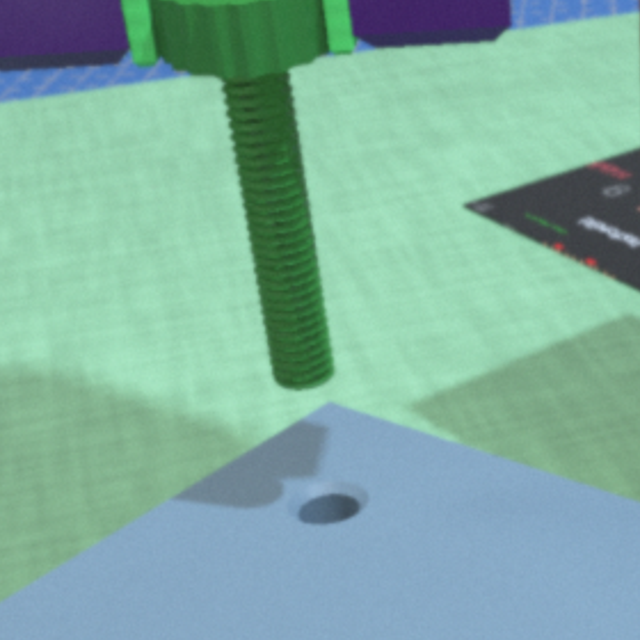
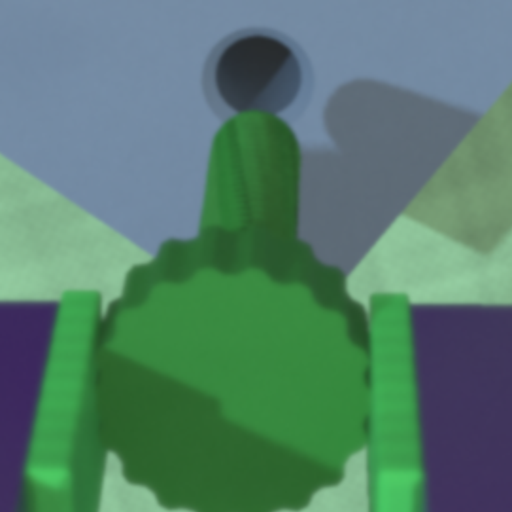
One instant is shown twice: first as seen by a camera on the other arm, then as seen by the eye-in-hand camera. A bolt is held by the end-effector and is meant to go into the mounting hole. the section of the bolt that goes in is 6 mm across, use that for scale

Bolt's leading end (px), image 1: (304, 375)
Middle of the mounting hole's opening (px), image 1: (328, 502)
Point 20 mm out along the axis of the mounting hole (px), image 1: (299, 320)
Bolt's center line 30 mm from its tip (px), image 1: (253, 66)
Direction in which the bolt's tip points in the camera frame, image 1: [0.04, 0.82, 0.57]
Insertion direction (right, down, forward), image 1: [0.05, 0.85, 0.52]
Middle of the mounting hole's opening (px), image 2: (258, 81)
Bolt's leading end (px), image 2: (256, 151)
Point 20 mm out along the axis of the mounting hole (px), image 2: (250, 193)
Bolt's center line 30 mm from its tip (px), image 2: (238, 339)
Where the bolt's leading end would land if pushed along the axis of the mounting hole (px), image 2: (261, 73)
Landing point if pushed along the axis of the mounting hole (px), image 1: (325, 505)
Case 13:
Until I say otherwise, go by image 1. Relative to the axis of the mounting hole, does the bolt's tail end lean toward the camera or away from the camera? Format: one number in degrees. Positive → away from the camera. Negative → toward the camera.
-3
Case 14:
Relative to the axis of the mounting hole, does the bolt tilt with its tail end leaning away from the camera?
No
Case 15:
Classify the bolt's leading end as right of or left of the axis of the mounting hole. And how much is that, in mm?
Left, 0.3 mm
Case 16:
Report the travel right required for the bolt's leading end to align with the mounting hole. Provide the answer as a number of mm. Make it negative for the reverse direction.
0.3
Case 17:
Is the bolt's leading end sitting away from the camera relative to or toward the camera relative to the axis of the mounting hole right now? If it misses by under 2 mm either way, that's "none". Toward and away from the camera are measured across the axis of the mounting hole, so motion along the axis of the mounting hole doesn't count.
none
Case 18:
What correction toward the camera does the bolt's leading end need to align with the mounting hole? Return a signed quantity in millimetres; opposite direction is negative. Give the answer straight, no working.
-0.6
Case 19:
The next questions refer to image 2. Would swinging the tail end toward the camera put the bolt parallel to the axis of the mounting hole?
No
